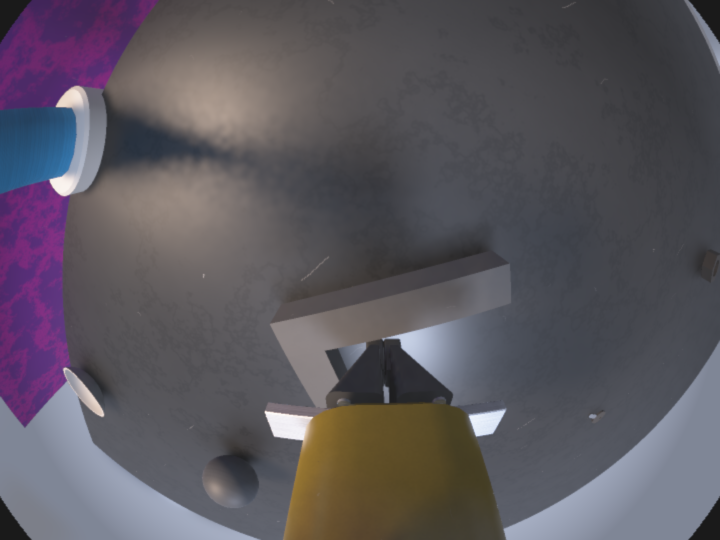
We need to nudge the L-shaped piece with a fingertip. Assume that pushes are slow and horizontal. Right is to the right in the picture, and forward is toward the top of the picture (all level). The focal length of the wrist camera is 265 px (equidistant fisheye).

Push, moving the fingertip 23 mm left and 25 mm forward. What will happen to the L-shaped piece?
It slides, and turns counterclockwise by about 10° (seen from above).

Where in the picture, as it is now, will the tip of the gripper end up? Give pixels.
(340, 308)

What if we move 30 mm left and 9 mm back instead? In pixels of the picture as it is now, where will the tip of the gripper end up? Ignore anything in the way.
(330, 358)
